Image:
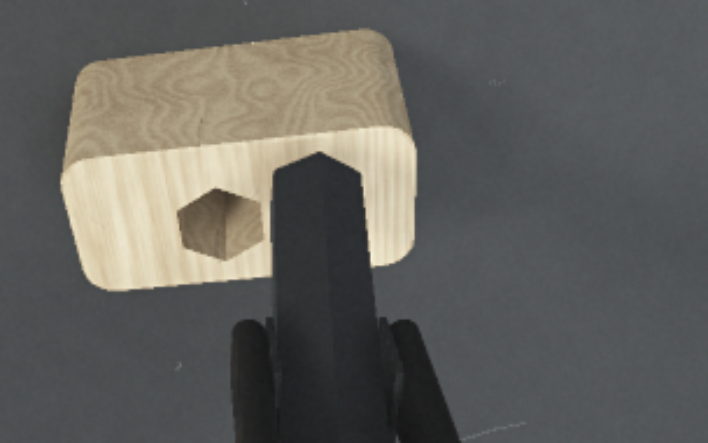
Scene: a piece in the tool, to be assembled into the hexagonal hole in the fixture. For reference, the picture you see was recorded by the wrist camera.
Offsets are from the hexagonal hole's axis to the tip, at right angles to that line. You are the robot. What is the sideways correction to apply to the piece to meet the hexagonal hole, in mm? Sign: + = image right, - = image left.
-16.6 mm

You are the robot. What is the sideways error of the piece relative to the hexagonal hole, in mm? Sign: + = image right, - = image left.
+16.6 mm

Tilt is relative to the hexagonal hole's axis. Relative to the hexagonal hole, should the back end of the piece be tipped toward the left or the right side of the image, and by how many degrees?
Toward the right side, 2 degrees

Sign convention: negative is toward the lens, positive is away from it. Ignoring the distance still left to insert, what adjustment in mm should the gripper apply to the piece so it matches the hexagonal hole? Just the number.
12.9

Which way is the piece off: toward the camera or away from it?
Toward the camera, 12.9 mm.

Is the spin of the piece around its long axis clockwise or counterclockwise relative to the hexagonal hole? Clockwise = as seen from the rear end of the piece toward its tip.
Clockwise

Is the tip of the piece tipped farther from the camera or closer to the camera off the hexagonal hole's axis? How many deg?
Closer, 3 deg

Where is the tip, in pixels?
x=314, y=190

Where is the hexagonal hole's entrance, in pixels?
x=220, y=225

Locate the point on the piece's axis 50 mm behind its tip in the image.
x=329, y=430

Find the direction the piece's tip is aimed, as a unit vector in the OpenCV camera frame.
[0.05, -0.74, 0.67]

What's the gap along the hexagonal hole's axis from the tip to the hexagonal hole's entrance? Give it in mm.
8.7 mm

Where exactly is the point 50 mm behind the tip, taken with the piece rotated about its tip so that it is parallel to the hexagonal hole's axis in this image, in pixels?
x=342, y=419

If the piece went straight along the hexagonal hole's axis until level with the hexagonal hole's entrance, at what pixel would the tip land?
x=311, y=159

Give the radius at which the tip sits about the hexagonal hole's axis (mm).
21.0 mm
